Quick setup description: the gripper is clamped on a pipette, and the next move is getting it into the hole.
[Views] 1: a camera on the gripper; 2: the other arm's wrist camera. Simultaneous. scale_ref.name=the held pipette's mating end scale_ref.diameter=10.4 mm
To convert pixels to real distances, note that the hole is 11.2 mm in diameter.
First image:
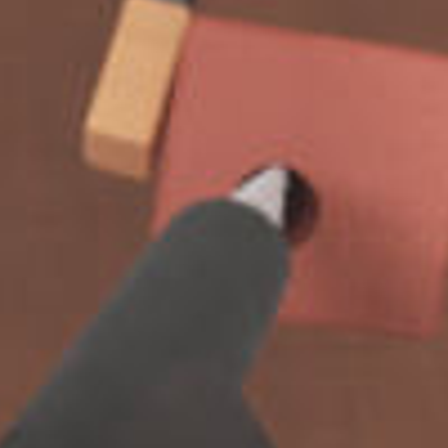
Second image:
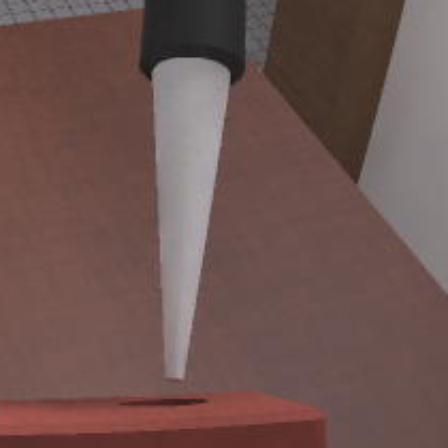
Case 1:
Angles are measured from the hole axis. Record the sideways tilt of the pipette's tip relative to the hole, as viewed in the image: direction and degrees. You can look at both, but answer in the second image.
Left, 6°

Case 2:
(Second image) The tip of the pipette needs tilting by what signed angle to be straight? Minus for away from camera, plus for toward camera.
-13°

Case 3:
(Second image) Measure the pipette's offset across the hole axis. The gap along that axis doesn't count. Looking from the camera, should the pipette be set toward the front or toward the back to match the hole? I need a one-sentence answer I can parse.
It should be set toward the back.

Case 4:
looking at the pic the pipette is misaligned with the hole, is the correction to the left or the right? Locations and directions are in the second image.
to the left

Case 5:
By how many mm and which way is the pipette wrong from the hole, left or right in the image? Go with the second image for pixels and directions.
1 mm right
